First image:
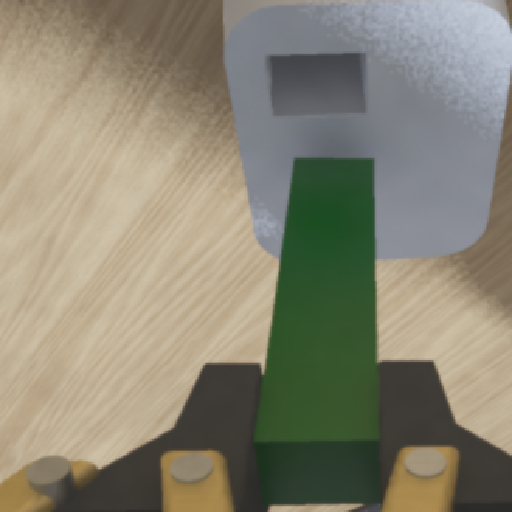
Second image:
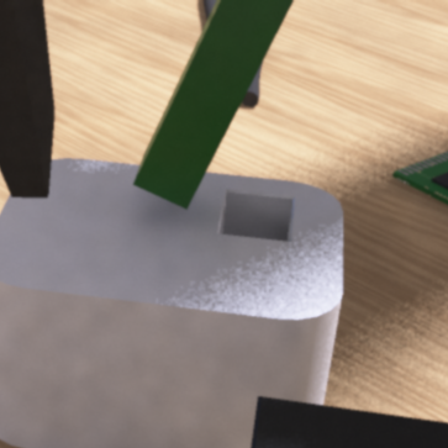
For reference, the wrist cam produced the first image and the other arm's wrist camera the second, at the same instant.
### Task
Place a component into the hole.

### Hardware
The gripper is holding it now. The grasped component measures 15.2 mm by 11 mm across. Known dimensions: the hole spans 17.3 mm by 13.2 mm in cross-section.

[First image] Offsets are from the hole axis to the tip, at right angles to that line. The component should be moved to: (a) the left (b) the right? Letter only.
a
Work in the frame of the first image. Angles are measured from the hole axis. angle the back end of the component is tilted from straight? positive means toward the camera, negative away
+21°
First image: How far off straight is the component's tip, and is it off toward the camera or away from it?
21°, away from the camera
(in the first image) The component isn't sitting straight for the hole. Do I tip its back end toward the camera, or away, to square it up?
Away
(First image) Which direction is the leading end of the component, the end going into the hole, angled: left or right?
right
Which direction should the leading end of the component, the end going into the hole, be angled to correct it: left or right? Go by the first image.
left
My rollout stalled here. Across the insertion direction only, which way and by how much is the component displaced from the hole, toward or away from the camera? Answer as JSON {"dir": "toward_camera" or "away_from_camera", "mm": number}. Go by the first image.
{"dir": "away_from_camera", "mm": 18.2}
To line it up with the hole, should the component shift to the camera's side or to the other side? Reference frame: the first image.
the camera's side
